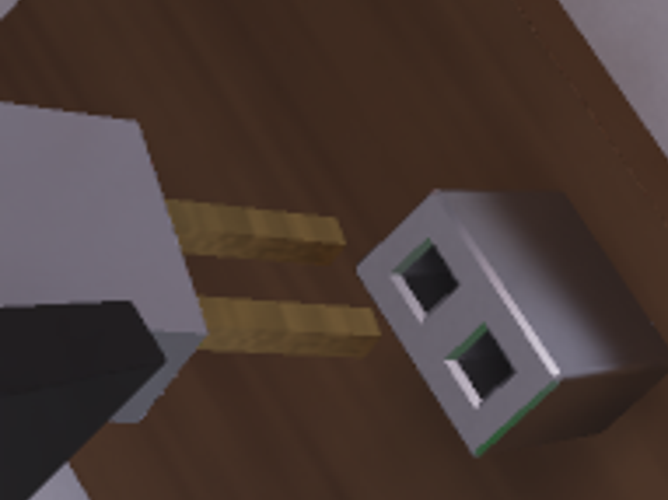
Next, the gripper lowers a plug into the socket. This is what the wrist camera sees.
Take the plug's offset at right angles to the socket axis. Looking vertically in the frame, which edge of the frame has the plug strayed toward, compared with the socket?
The top edge
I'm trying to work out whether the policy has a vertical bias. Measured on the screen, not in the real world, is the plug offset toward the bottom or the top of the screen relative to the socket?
Top
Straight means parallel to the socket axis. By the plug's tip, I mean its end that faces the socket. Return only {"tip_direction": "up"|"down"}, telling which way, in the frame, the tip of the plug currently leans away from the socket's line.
{"tip_direction": "down"}
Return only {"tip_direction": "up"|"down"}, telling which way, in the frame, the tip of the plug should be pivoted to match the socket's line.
{"tip_direction": "up"}
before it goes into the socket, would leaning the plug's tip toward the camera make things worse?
yes
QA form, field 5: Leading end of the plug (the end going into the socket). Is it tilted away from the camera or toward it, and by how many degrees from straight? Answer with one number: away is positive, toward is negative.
-15°
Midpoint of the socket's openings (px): [452, 322]
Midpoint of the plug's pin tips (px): [350, 287]
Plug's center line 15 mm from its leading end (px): [133, 269]
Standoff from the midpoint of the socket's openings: 11 mm
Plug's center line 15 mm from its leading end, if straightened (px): [176, 296]
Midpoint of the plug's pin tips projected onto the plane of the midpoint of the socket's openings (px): [452, 281]
